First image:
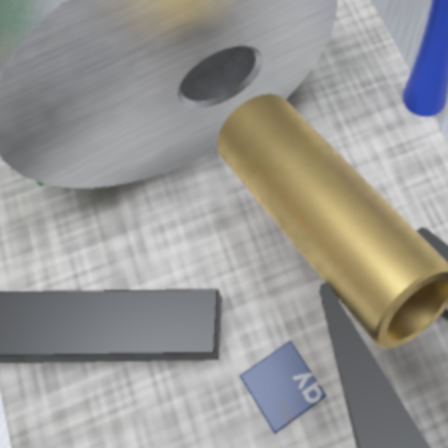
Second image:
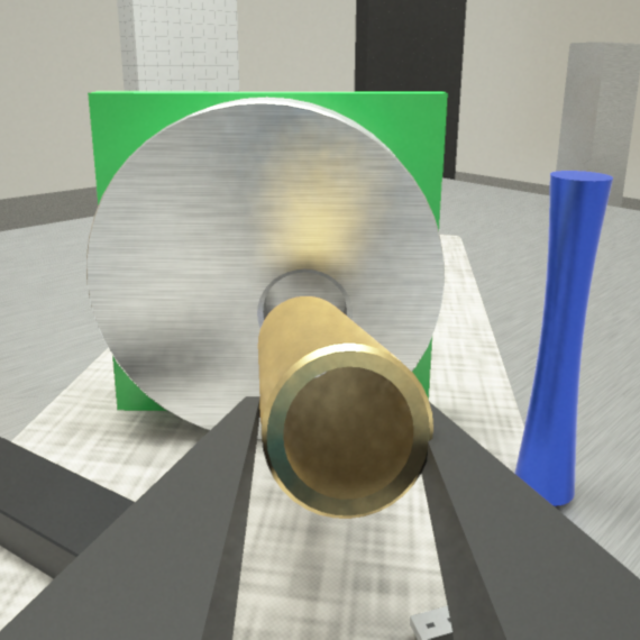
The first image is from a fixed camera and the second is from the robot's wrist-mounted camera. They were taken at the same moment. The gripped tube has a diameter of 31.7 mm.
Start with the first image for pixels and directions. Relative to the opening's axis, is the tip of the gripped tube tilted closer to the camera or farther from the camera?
Farther

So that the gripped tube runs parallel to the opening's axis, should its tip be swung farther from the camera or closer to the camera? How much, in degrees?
Closer, 15 deg

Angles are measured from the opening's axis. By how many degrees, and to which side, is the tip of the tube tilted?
9° to the left

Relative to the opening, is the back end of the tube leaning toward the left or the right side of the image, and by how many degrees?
Toward the right side, 9 degrees

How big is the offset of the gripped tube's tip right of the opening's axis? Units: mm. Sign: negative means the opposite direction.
0.9

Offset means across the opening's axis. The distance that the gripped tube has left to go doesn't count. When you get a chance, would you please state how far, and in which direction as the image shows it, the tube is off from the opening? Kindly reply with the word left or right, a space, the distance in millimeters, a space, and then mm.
right 0.9 mm

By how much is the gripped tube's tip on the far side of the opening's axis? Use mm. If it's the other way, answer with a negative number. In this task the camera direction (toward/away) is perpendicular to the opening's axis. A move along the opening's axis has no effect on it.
-0.9
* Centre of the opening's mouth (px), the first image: (221, 78)
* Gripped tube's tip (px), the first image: (255, 130)
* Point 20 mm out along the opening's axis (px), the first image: (245, 117)
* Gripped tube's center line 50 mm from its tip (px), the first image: (333, 216)
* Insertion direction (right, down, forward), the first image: [-0.50, -0.76, 0.40]
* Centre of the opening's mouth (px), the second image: (304, 314)
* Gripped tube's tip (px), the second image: (305, 343)
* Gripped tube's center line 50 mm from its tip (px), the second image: (322, 378)
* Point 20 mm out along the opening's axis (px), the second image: (303, 337)
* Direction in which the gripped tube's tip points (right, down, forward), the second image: [-0.09, 0.02, 1.00]
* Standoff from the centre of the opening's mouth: 26.9 mm
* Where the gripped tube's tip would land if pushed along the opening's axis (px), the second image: (306, 311)
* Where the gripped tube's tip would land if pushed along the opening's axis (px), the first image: (222, 75)
